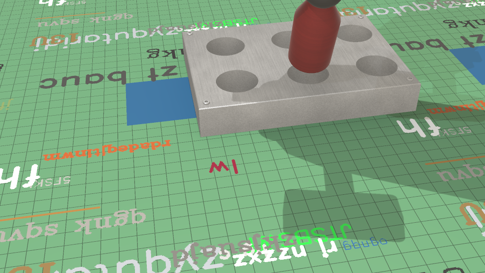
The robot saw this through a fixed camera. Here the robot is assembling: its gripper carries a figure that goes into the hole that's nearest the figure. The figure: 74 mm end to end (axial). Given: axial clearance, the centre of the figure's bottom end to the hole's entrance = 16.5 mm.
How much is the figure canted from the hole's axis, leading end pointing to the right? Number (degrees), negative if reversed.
-5.2

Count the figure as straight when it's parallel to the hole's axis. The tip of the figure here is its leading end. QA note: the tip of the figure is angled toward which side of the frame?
Left

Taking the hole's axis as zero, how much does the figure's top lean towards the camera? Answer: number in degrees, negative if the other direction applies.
21.3

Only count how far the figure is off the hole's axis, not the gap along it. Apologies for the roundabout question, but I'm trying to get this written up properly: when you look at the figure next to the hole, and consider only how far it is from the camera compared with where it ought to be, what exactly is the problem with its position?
It's too close to the camera

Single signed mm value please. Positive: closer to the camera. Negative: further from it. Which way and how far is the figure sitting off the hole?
7

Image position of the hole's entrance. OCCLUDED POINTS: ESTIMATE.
(308, 73)

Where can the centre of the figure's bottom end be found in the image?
(309, 56)

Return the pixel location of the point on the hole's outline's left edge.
(287, 72)

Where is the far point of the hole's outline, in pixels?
(308, 62)

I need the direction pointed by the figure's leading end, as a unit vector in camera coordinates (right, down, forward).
[-0.03, 0.51, 0.86]

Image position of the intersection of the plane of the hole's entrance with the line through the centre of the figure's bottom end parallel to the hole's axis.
(308, 78)
